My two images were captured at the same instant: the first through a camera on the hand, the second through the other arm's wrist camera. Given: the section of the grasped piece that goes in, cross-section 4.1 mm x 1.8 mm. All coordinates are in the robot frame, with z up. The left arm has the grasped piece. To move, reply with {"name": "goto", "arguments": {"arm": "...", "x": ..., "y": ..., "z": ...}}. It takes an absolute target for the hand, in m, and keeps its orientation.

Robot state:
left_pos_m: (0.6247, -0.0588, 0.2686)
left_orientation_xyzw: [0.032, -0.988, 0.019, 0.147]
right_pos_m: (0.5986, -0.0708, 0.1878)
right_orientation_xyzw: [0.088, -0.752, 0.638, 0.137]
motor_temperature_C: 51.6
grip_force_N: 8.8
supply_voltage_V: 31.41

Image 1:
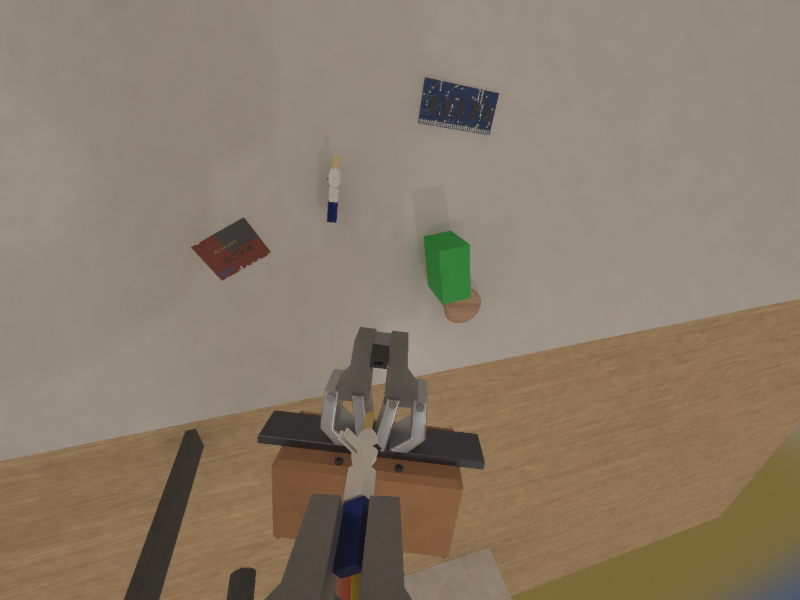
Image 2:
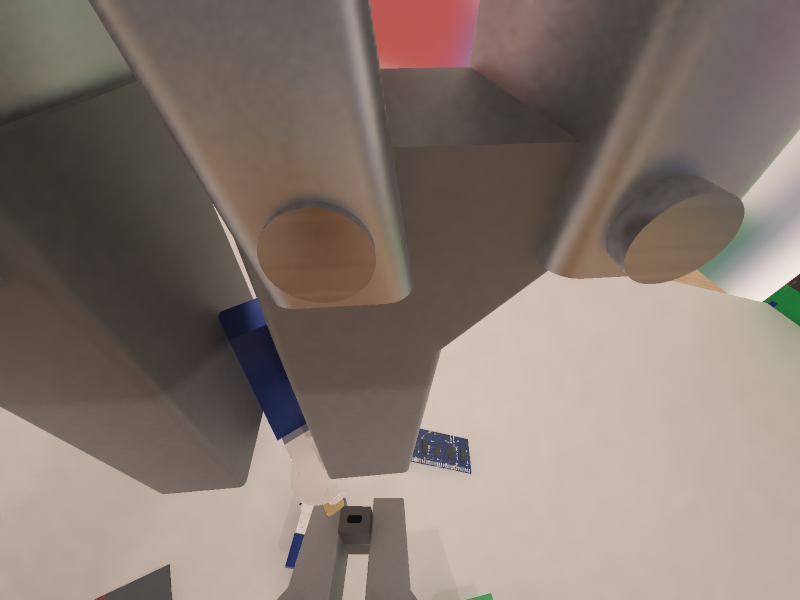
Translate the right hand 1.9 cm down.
{"name": "goto", "arguments": {"arm": "right", "x": 0.5986, "y": -0.0708, "z": 0.1688}}
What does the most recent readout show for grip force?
8.8 N
